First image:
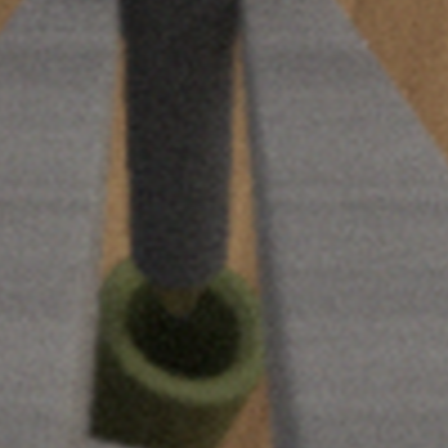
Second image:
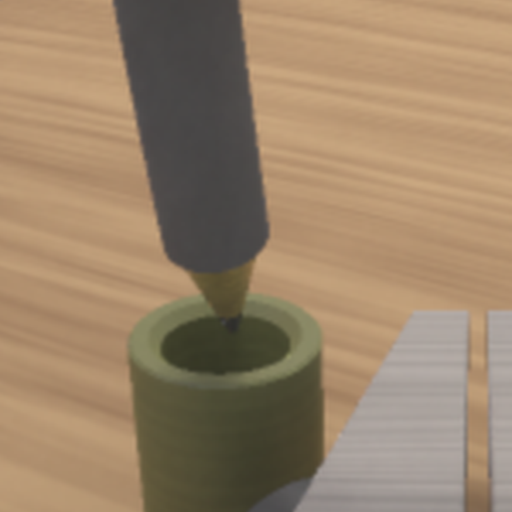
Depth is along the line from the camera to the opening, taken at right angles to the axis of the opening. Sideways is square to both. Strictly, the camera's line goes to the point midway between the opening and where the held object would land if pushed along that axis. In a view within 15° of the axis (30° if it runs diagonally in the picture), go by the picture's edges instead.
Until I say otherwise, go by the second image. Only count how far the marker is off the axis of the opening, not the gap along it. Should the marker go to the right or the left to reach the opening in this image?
The left
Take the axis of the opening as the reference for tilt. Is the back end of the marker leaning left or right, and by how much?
Left, 6°
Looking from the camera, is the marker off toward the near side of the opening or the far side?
Near side
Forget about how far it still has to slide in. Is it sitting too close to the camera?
Yes
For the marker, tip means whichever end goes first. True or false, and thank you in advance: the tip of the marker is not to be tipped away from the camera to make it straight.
True
